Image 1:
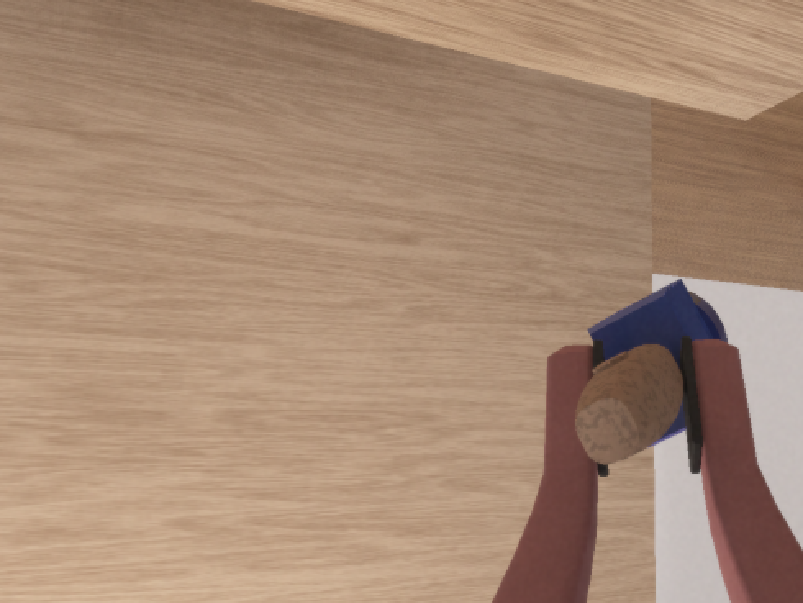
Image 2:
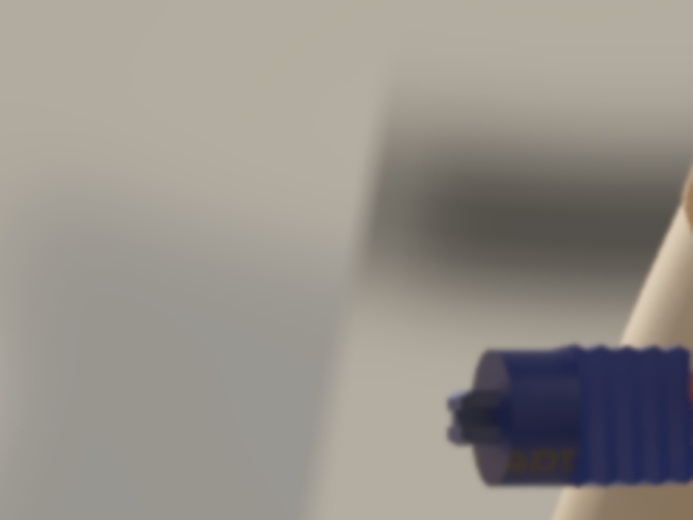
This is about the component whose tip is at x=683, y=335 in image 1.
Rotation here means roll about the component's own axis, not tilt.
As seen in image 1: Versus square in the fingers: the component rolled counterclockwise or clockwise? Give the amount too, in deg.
counterclockwise, 26°
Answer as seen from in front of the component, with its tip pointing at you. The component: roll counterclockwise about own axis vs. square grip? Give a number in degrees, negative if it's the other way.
-26
